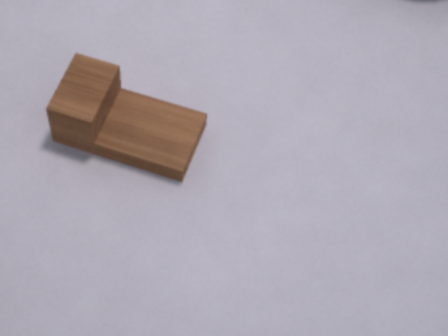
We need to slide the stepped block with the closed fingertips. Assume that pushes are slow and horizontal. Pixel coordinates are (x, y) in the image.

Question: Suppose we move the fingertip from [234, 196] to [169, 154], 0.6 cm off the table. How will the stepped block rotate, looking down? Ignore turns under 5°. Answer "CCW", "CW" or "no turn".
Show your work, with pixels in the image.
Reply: In the image, it goes mostly left.
The center of mass is at [112, 116]. Projected to the push's height, it's at [113, 122].
The push's line passes through the center of mass.
Pushing left, through the center of mass, slides it with almost no turn.
Answer: no turn
